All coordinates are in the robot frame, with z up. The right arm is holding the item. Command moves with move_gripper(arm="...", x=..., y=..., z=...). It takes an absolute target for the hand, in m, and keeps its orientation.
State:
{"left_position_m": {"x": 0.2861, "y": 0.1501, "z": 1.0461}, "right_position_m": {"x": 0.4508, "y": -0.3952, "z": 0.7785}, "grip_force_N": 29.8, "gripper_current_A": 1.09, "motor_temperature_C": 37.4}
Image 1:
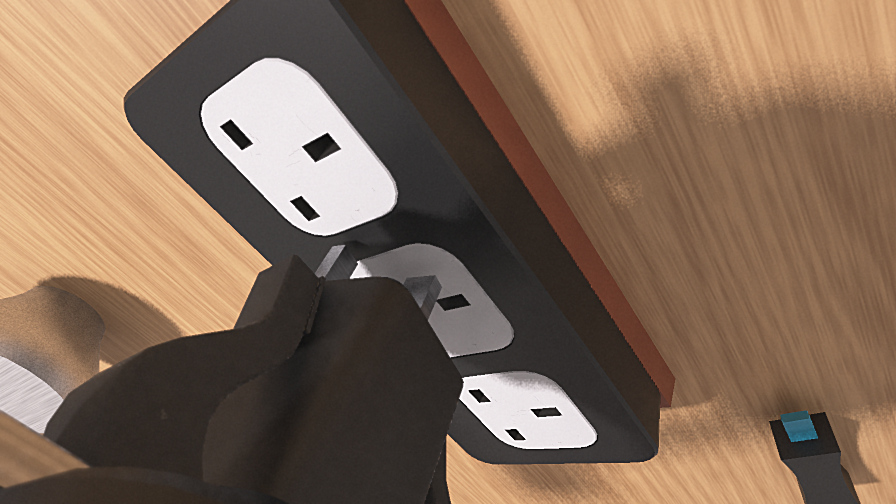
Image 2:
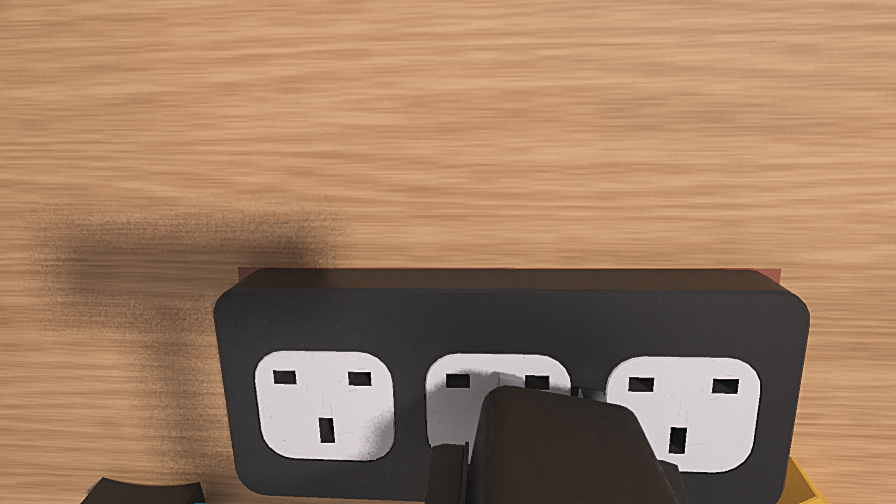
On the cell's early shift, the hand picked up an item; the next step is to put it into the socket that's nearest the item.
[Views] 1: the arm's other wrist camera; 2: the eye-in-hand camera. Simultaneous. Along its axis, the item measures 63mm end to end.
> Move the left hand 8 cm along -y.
move_gripper(arm="left", x=0.2861, y=0.0701, z=1.0461)
